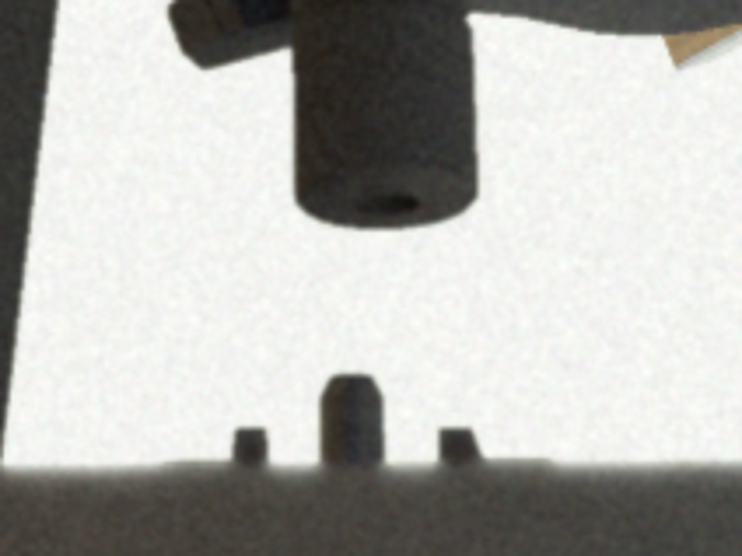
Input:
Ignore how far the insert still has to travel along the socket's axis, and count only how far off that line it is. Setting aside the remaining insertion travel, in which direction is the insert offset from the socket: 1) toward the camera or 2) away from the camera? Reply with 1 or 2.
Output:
1
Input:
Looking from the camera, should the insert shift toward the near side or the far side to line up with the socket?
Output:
Far side
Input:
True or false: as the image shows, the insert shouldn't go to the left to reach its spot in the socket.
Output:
True
